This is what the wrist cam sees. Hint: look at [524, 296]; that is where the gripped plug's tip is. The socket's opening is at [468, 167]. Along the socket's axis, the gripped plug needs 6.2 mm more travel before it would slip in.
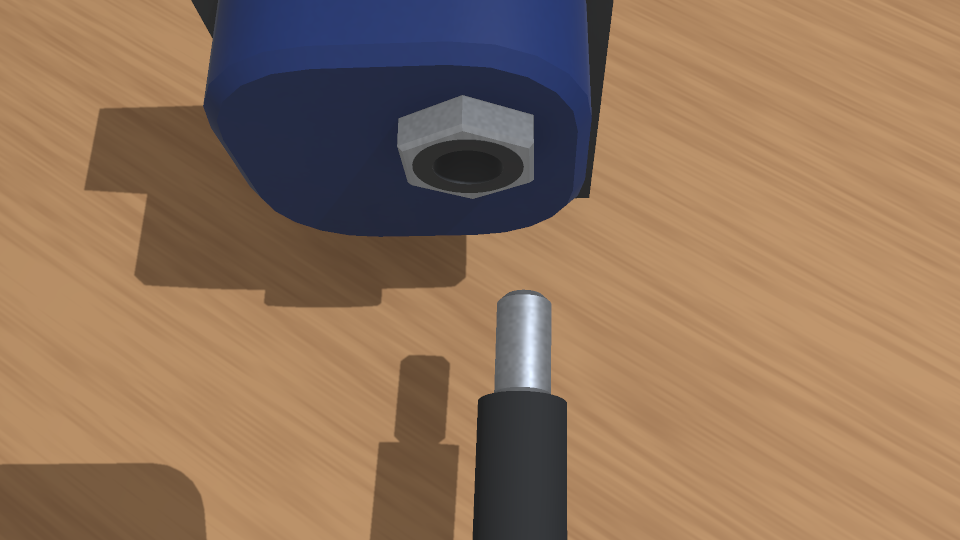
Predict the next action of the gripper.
Move the gripped plug 5.3 mm to the left and 16.0 mm nearer to the camera. Then guide it straight in.
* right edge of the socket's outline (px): [503, 167]
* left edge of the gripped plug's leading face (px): [505, 296]
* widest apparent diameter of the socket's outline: 71 px
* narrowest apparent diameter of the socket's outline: 34 px
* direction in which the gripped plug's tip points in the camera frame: [0.04, -0.92, 0.39]
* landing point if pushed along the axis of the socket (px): [523, 240]
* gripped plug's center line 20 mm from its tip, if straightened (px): [527, 499]
